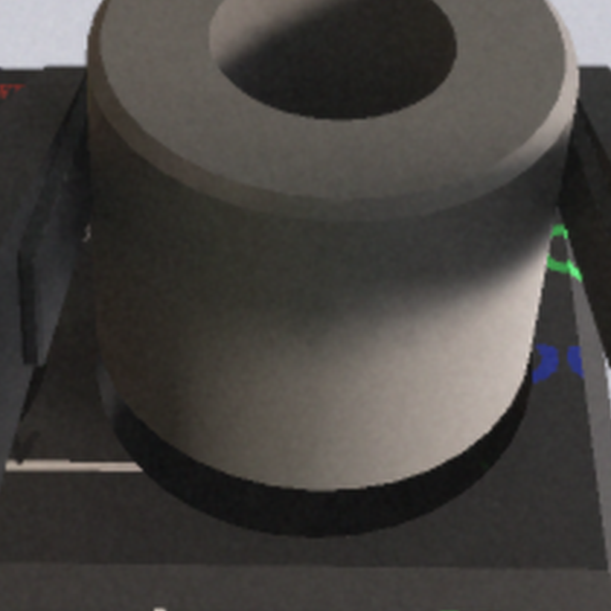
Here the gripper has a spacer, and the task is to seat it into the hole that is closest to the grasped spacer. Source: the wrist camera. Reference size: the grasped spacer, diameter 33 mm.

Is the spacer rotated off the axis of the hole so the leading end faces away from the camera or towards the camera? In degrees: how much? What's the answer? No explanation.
2 deg towards

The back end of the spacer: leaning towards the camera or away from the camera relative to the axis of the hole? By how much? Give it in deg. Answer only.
2 deg away

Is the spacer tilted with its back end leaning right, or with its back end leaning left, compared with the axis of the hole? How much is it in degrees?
3 deg right

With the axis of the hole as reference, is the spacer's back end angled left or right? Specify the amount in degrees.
3 deg right

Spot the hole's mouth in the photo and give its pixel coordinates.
(313, 353)

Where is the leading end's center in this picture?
(313, 314)

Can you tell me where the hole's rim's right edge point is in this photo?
(531, 353)

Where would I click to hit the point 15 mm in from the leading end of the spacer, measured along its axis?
(323, 169)

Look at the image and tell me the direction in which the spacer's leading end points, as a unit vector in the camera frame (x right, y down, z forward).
[-0.02, 0.76, 0.65]

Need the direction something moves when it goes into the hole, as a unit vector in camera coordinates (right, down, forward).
[0.03, 0.74, 0.67]

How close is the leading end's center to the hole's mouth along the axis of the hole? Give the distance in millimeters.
4.5 mm

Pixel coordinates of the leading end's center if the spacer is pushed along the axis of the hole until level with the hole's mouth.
(313, 352)
